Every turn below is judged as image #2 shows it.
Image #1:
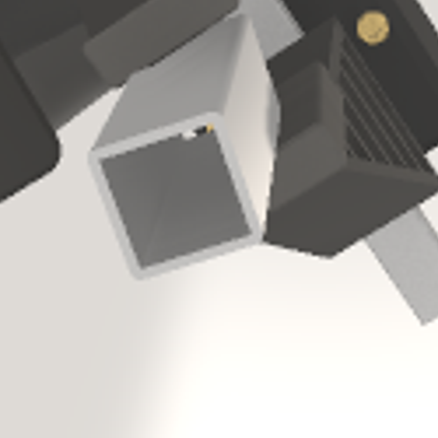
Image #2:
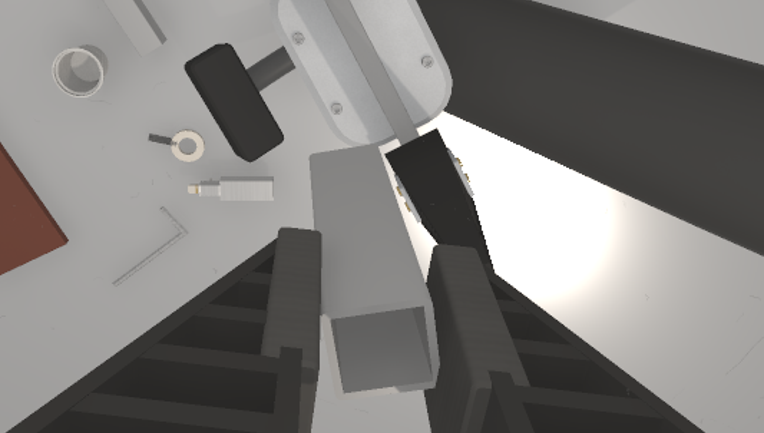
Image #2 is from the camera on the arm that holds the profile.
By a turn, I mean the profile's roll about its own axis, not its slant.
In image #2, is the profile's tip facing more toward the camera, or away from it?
Away
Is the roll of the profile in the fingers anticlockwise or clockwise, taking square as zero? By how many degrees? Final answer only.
Anticlockwise, 15°
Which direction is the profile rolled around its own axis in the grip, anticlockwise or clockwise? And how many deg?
Anticlockwise, 15°
